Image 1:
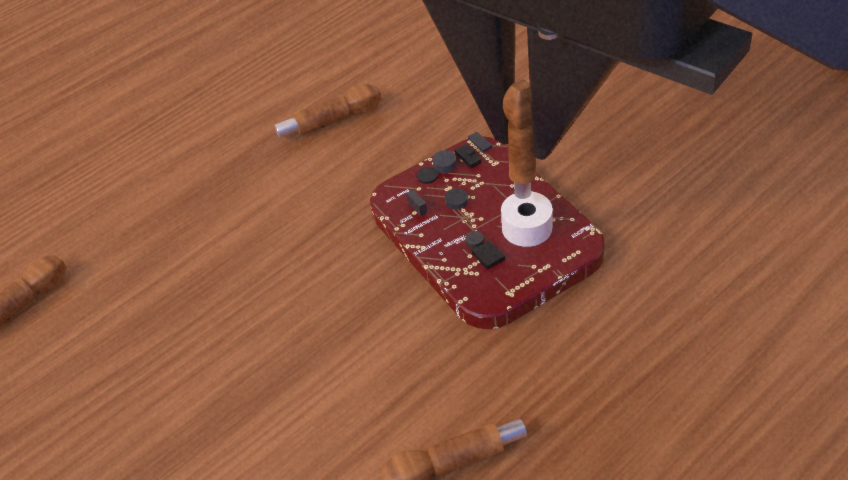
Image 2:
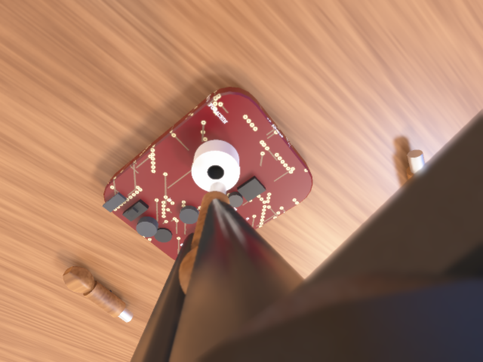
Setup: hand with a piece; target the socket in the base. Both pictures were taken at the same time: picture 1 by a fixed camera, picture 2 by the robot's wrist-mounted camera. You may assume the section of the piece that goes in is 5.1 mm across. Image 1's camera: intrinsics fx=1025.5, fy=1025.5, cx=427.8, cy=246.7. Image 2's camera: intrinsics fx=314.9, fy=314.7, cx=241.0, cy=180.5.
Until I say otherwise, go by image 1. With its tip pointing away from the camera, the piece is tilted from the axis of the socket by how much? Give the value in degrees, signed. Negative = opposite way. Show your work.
If it were straight, the piece would be seen about 45° from end-on
It's seen about 48° from end-on
Its tail end leans 48 - 45 = 3° away from the camera, so its tip points towards the camera
Final answer: -3

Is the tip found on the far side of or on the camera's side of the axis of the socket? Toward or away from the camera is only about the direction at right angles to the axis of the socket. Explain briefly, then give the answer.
Image 1: tip at (522, 193), socket at (526, 209)
Image 2: tip at (218, 188), socket at (215, 172)
Let g be the gap along the axis, d the offset away from image 1's camera, and s the offset to the right in image 1
s ≈ -1.1 mm
In image 1 it looks 4.8 mm out along the axis: 0.69 g + 0.72 d = 4.8
In image 2 it looks 1.2 mm across the axis (right is positive): -0.99 d - 0.16 s = 1.2
Solving: g = 8.0 mm, d = -1.0 mm
Final answer: camera's side
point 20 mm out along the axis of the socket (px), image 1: (525, 162)
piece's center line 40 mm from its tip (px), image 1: (521, 85)
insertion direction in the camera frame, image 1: [0.08, 0.66, 0.74]
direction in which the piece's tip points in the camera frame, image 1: [0.07, 0.70, 0.71]
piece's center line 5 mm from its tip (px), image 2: (216, 197)
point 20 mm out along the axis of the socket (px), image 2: (212, 209)
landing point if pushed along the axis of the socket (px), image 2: (219, 175)
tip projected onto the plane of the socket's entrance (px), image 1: (523, 211)
